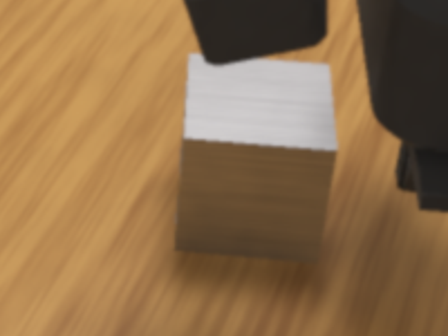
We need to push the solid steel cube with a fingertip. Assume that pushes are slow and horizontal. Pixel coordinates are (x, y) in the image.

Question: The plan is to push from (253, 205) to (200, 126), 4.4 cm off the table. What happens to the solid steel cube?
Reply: It slides, and turns clockwise by about 30° (seen from above).
